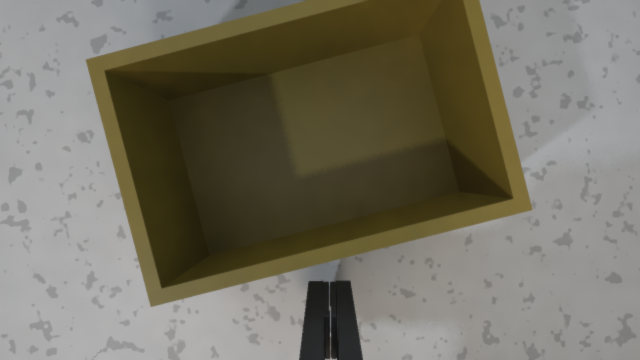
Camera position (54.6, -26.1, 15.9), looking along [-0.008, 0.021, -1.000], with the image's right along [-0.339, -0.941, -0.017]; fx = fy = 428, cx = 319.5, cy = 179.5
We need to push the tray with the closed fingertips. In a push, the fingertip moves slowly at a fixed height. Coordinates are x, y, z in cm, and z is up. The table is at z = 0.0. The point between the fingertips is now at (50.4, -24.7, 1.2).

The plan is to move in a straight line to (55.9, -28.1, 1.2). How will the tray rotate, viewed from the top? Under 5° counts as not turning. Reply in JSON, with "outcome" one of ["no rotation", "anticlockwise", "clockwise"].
{"outcome": "anticlockwise"}

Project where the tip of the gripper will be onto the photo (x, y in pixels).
(368, 118)

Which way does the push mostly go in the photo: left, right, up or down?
up

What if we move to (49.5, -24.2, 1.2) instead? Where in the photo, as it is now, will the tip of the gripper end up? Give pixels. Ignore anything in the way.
(324, 331)
